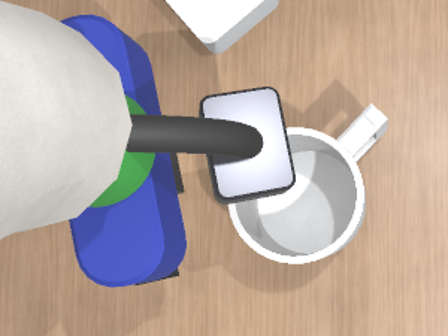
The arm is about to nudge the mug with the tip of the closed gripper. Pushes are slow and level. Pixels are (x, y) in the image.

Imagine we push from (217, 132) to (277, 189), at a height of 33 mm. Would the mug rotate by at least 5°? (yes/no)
yes
